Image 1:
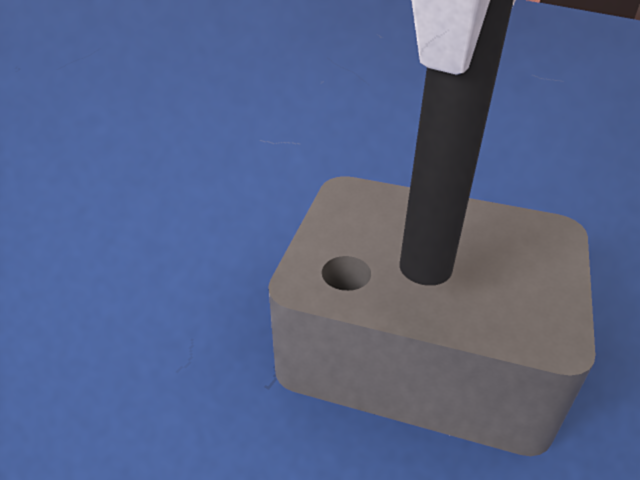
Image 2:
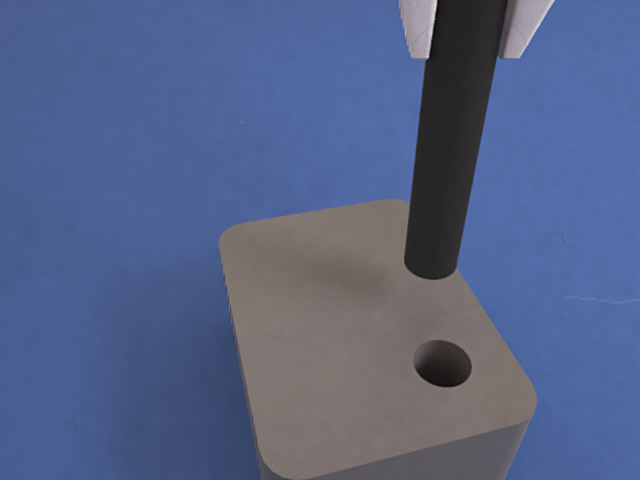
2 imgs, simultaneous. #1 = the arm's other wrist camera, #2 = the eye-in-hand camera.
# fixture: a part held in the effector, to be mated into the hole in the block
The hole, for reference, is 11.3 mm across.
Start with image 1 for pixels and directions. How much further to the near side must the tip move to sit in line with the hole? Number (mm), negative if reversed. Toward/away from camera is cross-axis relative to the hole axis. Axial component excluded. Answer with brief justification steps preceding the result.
Image 1: tip at (425, 266), hole at (346, 272)
Image 2: tip at (430, 261), hole at (442, 362)
Let g be the gap along the axis, d the offset away from image 1's camera, and s the offset to the right in image 1
s ≈ 16.7 mm
In image 1 it looks 2.0 mm out along the axis: 0.72 g + 0.69 d - 0.06 s = 2.0
In image 2 it looks 19.3 mm out along the axis: 0.62 g - 0.53 d + 0.58 s = 19.3
Solving: g = 10.2 mm, d = -6.3 mm
So: -6.3

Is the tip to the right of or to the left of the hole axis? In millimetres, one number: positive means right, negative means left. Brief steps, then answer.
Tip at (425, 266), hole at (346, 272)
Gap along the axis ≈ 10.2 mm
Pushed straight in, it lands at (419, 301)
Its miss has a component of 76.0 px right
Scale that way ≈ 4.55 px/mm
Offset = 76.0 / 4.55 = 16.7 mm
So: 16.7

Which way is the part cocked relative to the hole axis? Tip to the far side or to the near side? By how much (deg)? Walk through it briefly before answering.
If it were straight, the part would be seen about 47° from end-on
It's seen about 48° from end-on
Its upper end leans 48 - 47 = 1° to the far side, so its tip points to the near side
So: Near side, 1°

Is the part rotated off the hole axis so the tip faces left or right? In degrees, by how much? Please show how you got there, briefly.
Tip at (425, 266)
30 mm back along its center line: (449, 136)
If it were straight, that would be at (448, 137)
The difference has a component of 1.3 px right
At about 6.03 px/mm, that's 1.3 / 6.03 = 0.2 mm
Its upper end leans asin(0.2 / 30) = 0° that way
So: 0°
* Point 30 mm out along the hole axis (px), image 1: (351, 160)
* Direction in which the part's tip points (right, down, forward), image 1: [-0.01, 0.76, 0.65]
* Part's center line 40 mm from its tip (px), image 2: (457, 77)
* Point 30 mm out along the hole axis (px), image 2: (468, 247)
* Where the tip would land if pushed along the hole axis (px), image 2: (424, 295)

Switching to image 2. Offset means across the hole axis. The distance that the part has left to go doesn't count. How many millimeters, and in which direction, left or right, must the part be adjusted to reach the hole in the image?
6.1 mm, right
